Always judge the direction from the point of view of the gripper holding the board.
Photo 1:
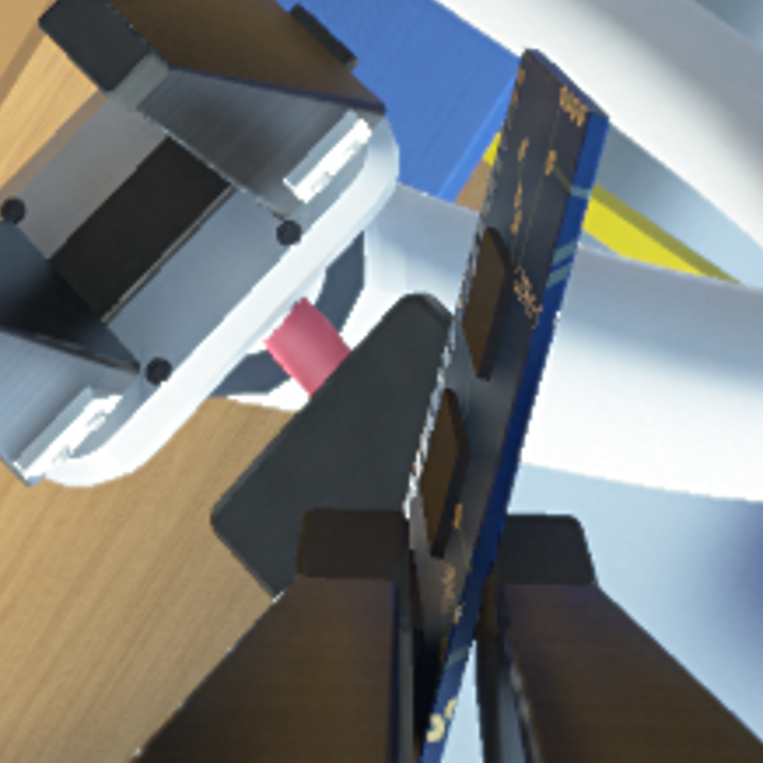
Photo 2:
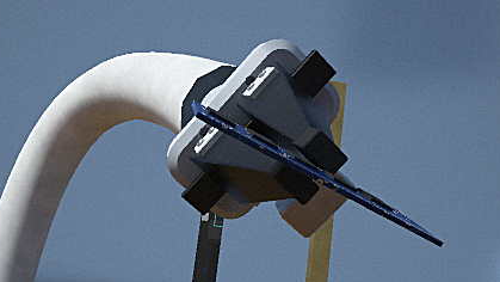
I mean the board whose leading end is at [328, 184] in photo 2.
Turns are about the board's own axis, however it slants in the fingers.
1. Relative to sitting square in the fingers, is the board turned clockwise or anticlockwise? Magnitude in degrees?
15° clockwise
